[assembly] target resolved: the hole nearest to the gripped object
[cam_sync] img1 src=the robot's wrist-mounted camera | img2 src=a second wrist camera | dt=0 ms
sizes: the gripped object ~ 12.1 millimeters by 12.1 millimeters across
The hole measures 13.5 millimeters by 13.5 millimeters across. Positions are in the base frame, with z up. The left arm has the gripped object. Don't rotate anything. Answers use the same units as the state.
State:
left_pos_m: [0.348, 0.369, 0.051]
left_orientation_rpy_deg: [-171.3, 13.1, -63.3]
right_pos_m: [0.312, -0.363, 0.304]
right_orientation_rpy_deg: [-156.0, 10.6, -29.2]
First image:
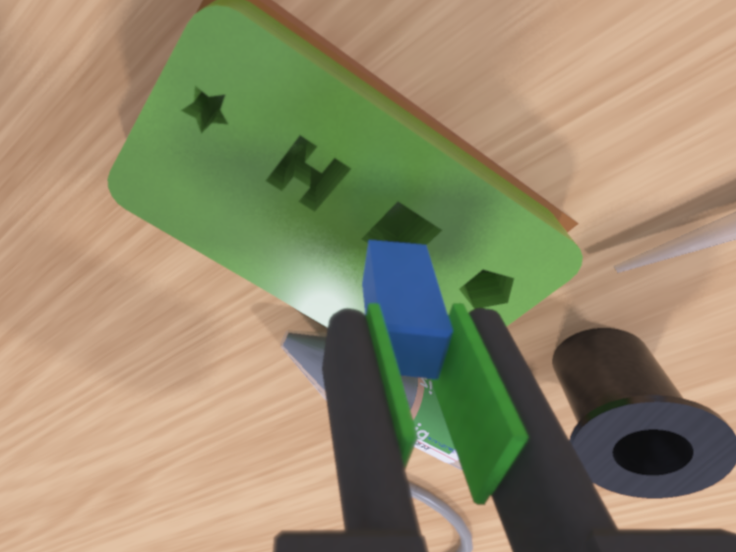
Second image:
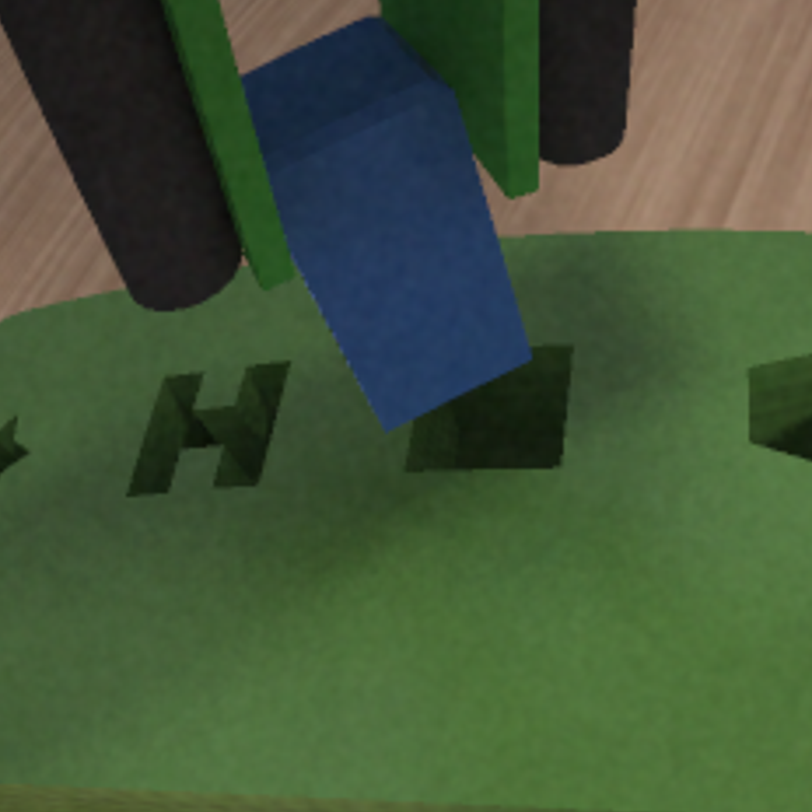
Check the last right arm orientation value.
[-156.0, 10.6, -29.2]
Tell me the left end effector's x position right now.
0.348 m
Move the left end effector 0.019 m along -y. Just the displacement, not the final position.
[0.000, -0.019, 0.000]
